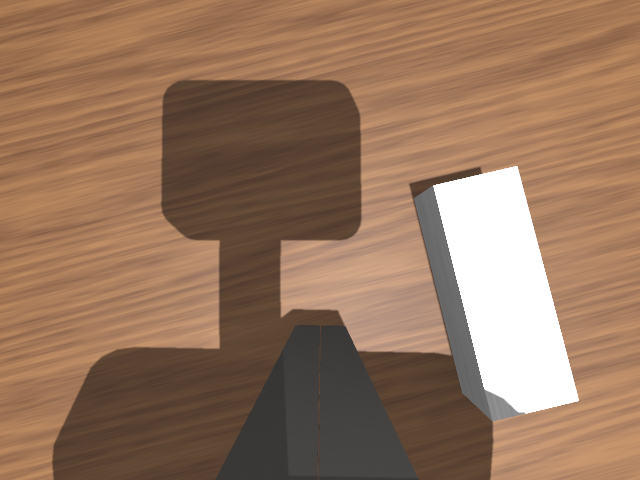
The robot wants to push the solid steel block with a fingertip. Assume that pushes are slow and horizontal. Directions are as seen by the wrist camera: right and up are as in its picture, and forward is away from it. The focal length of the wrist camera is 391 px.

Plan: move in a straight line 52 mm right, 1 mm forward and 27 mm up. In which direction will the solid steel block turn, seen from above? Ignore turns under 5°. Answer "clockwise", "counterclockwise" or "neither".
clockwise

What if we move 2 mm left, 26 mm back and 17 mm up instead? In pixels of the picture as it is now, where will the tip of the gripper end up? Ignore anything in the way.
(311, 271)

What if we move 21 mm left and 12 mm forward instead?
(245, 321)
